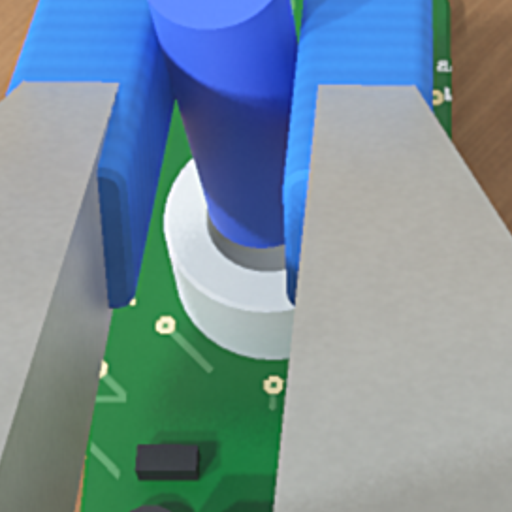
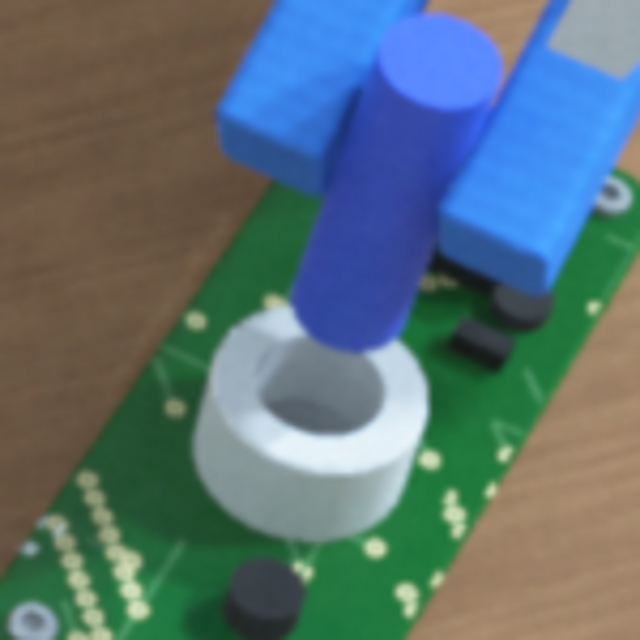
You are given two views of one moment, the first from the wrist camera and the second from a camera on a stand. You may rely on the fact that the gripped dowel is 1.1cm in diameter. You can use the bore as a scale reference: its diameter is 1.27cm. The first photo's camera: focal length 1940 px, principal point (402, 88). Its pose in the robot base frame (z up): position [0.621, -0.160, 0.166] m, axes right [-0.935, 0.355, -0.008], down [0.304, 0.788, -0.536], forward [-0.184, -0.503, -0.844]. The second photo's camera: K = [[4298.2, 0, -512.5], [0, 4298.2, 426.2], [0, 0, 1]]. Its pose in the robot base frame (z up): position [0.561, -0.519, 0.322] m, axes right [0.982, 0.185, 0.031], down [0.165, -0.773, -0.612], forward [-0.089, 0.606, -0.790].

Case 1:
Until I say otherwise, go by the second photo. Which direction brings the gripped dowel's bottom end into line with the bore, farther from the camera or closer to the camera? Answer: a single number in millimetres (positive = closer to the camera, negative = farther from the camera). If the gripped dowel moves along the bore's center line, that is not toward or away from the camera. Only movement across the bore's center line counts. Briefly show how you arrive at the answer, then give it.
The second photo: leading end at (347, 307), bore at (320, 385)
The first photo: leading end at (265, 195), bore at (270, 214)
Let g be the gap along the axis, d the offset away from the second photo's camera, and s the offset to the right in the second photo
s ≈ 0.4 mm
In the second photo it looks 7.9 mm out along the axis: 0.65 g + 0.76 d = 7.9
In the first photo it looks 1.7 mm out along the axis: 0.48 g - 0.87 d - 0.05 s = 1.7
Solving: g = 8.8 mm, d = 2.9 mm
=> 2.9
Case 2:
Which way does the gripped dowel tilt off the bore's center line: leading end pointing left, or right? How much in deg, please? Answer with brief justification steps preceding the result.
Leading end at (347, 307)
30 mm back along its center line: (424, 101)
If it were straight, that would be at (410, 94)
The difference has a component of 15.5 px right
At about 11.38 px/mm, that's 15.5 / 11.38 = 1.4 mm
Its top leans asin(1.4 / 30) = 3° that way, so its leading end points left
=> Left, 3°
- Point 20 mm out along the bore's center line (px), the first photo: (255, 106)
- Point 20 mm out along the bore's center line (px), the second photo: (359, 251)
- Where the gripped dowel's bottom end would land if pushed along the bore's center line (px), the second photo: (330, 364)
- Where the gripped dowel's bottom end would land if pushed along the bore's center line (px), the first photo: (271, 240)
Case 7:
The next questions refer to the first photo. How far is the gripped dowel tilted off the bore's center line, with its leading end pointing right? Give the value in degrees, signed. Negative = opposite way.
3
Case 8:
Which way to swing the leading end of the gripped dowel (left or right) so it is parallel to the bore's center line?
Left
